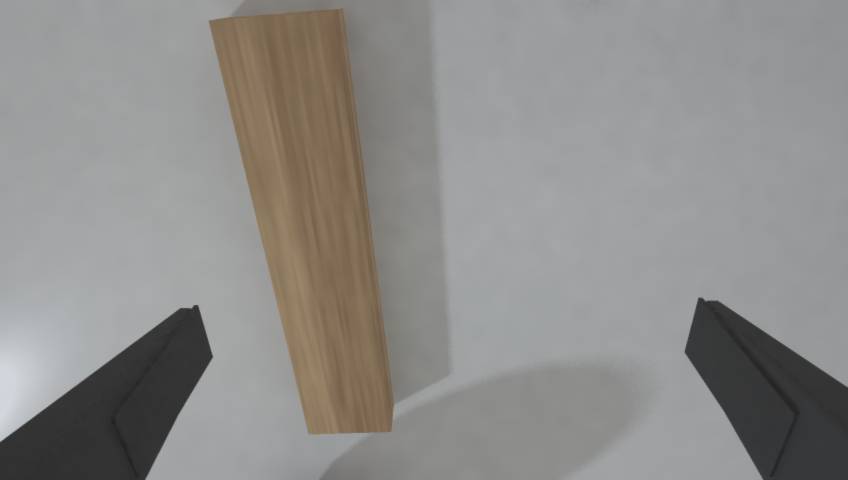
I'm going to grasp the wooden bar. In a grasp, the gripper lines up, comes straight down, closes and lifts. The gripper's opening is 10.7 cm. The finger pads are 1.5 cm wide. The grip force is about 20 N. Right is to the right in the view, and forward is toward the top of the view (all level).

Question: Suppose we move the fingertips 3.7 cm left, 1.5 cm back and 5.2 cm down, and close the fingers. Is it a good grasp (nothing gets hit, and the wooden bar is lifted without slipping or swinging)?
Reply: Yes

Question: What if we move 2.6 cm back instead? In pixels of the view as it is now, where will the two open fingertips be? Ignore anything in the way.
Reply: (226, 415) and (664, 412)

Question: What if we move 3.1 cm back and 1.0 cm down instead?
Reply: (243, 401) and (645, 398)
